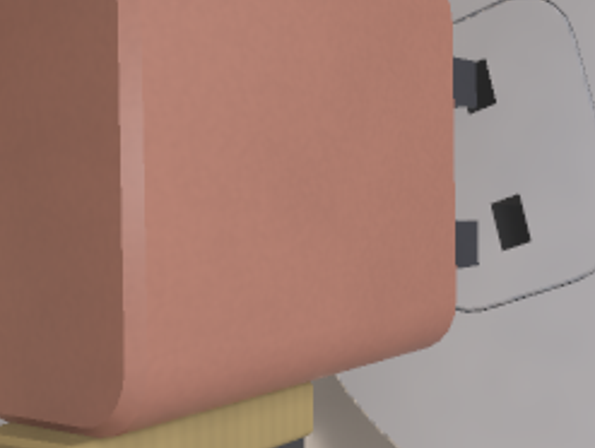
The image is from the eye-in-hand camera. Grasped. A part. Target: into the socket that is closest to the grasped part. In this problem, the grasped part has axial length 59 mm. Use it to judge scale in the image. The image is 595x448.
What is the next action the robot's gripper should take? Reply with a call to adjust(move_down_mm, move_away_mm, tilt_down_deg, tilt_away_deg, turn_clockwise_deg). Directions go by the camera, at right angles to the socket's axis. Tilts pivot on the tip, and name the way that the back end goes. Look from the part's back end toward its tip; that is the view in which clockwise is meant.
adjust(-2.1, 2.9, -5, -1, -18)
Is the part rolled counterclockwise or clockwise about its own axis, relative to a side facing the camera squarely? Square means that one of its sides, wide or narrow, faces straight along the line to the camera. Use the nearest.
Counterclockwise
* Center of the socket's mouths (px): (493, 153)
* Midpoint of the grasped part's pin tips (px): (467, 163)
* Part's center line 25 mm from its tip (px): (337, 162)
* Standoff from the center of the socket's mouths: 10.7 mm
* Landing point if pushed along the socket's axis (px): (507, 169)
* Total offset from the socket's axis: 3.6 mm
